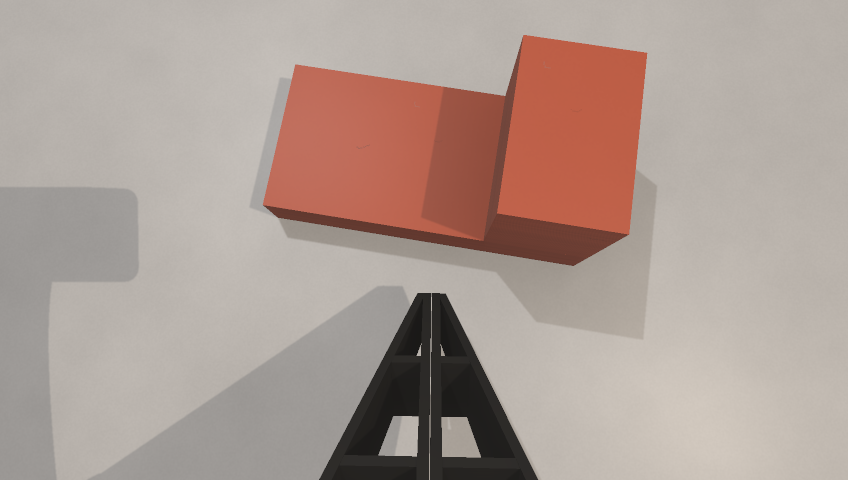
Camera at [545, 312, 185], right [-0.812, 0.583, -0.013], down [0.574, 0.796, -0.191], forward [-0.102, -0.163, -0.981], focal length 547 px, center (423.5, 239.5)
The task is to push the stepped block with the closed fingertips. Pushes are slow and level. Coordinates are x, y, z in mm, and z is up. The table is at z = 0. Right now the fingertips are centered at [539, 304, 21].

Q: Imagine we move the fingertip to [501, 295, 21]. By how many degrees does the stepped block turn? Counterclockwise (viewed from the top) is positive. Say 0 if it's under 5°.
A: 14

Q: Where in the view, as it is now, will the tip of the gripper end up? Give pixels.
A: [512, 218]
